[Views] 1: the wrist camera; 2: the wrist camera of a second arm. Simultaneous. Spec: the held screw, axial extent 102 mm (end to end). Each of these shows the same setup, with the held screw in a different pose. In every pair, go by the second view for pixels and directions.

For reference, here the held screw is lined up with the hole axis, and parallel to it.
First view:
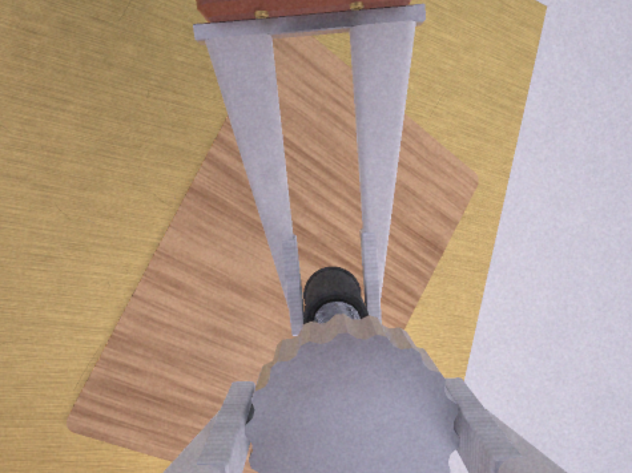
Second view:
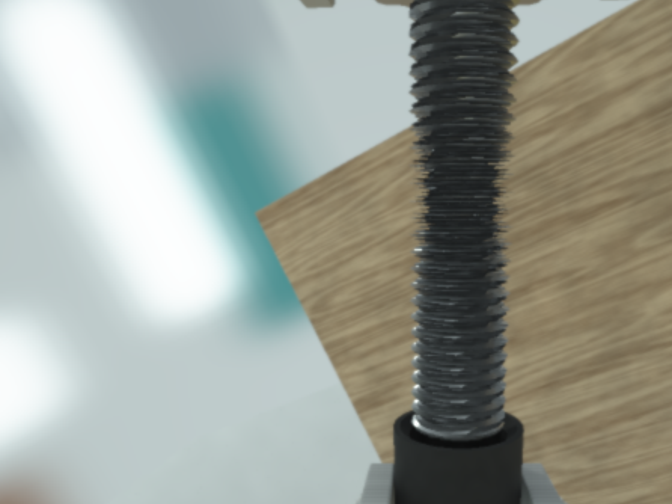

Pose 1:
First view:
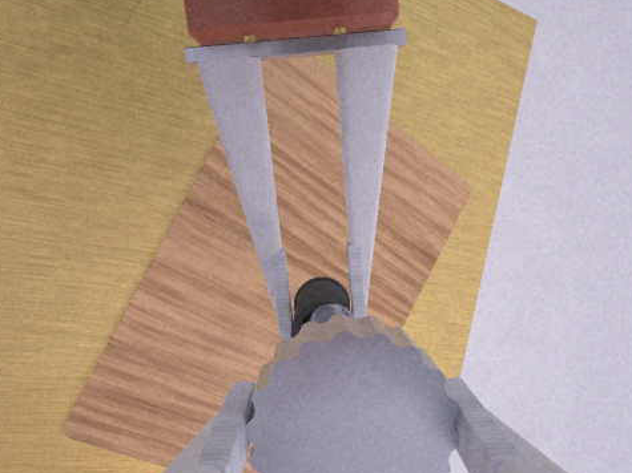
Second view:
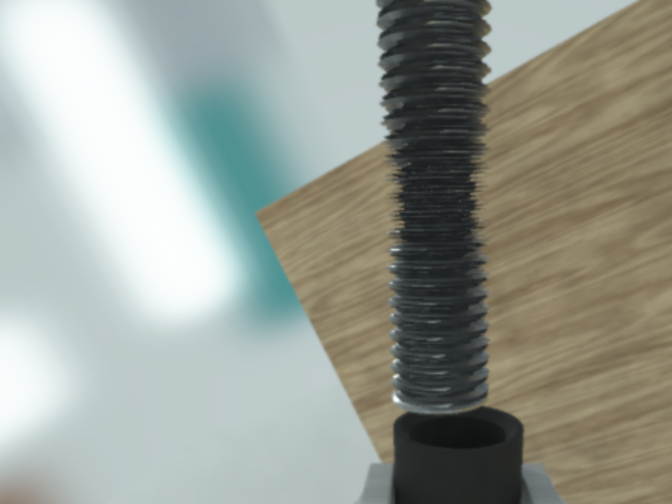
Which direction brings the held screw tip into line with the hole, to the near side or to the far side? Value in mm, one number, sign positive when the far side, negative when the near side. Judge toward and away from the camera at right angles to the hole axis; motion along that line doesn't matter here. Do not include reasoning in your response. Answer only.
4.7
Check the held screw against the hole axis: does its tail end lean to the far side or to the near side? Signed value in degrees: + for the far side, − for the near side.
0

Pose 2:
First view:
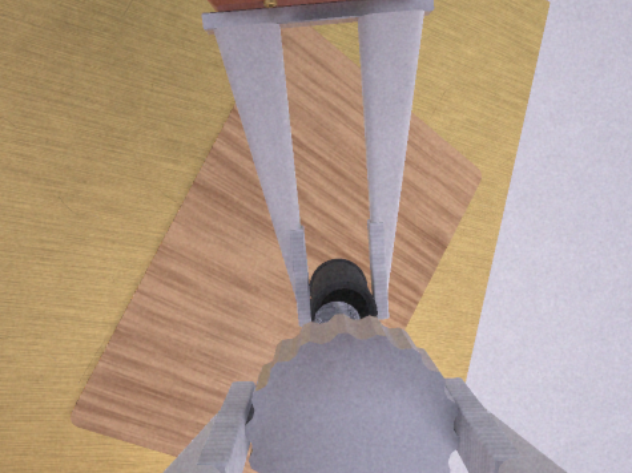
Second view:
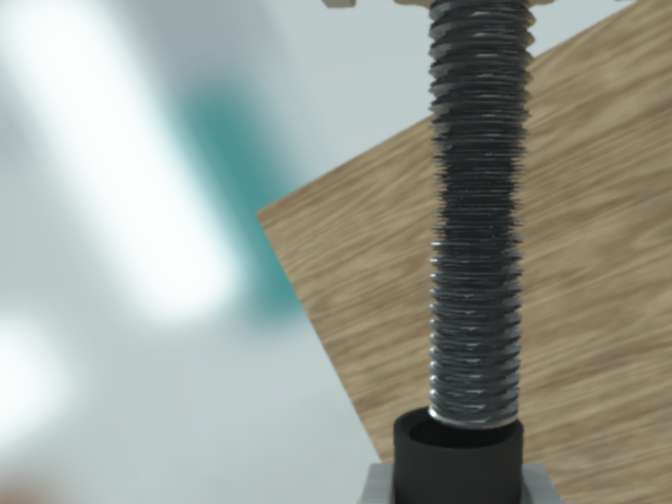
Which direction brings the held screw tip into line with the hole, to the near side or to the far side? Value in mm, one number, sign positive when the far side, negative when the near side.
-3.8
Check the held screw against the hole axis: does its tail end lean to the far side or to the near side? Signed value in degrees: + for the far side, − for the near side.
0

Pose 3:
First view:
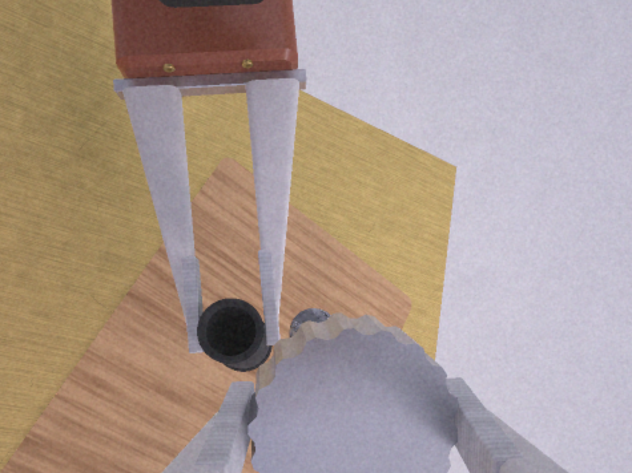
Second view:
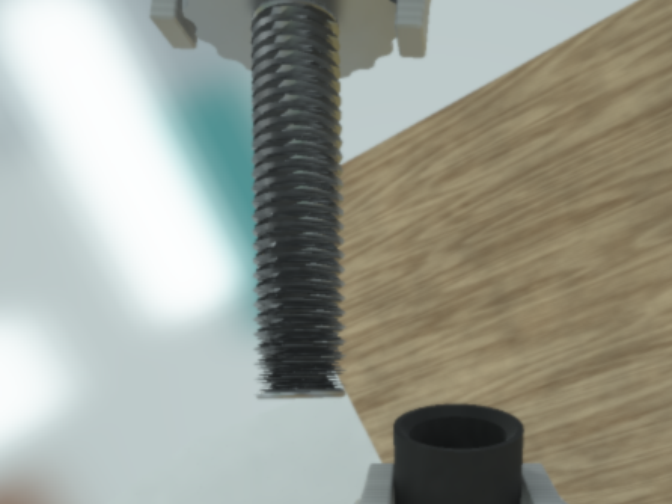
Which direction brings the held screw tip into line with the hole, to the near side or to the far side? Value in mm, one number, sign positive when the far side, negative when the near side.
-6.7
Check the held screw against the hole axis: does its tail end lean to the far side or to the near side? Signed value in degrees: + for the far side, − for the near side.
19
